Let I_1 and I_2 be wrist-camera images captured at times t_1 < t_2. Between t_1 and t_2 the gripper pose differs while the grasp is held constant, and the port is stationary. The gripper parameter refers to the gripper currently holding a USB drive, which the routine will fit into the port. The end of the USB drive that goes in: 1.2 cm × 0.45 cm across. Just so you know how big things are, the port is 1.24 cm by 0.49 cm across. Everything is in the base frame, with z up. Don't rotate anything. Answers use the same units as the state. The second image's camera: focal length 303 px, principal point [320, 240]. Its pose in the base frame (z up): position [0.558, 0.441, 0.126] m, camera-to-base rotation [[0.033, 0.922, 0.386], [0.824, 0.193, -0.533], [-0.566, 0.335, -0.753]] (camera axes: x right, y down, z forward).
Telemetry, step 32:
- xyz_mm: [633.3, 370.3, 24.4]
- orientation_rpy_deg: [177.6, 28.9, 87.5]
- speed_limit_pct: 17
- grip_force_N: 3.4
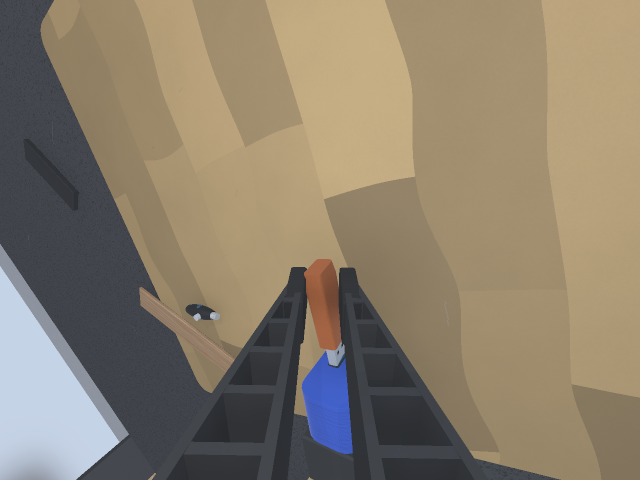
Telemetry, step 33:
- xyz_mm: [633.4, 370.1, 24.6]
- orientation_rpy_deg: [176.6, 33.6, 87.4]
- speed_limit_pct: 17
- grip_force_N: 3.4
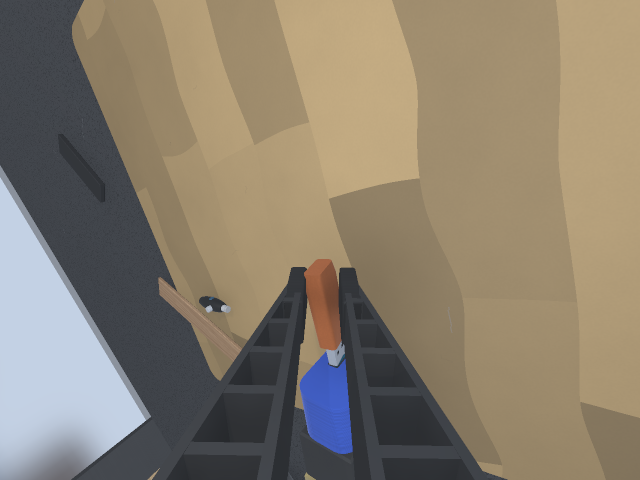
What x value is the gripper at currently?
633.4 mm
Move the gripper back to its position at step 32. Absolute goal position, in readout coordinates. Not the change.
[633.3, 370.3, 24.4]
